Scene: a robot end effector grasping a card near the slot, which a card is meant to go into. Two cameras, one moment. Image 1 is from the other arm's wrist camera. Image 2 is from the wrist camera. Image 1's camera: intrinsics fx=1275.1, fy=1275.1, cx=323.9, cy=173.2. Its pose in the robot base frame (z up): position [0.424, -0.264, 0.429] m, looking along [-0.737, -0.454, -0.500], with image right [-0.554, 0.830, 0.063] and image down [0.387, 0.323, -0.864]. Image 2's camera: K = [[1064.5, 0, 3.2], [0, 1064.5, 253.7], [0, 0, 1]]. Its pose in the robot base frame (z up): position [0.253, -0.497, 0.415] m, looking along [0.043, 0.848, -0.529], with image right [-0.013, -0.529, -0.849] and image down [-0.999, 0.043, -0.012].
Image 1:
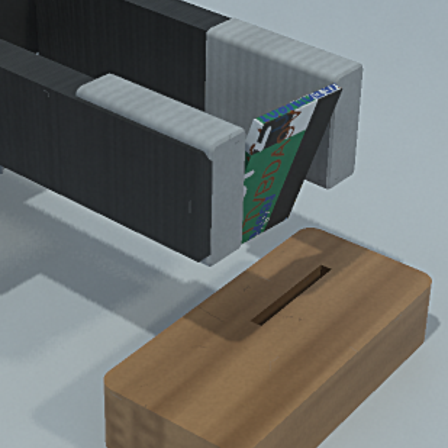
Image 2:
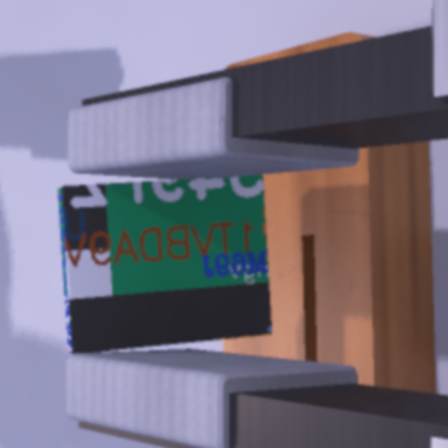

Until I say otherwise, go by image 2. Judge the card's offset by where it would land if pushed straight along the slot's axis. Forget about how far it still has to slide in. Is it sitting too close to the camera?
Yes

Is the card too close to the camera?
Yes.

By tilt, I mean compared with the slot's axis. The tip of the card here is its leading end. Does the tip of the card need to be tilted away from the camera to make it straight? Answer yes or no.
yes

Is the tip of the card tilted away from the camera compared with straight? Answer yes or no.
no

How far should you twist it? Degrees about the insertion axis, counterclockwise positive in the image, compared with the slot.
+2

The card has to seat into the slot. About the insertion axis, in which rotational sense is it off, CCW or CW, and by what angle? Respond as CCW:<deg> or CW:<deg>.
CW:2

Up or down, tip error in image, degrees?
Up 4°
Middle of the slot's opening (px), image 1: x=292, y=294
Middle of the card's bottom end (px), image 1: x=246, y=236
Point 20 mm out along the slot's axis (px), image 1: x=297, y=208
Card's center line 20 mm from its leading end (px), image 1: x=279, y=155
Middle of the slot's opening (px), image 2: x=309, y=310
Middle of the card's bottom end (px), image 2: x=265, y=254
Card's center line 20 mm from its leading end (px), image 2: x=142, y=264
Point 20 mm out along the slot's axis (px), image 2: x=218, y=312
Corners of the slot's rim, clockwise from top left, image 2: x=301, y=235, x=314, y=234, x=318, y=386, x=305, y=385
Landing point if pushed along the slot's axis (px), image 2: x=335, y=255
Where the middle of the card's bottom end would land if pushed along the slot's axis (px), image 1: x=243, y=303
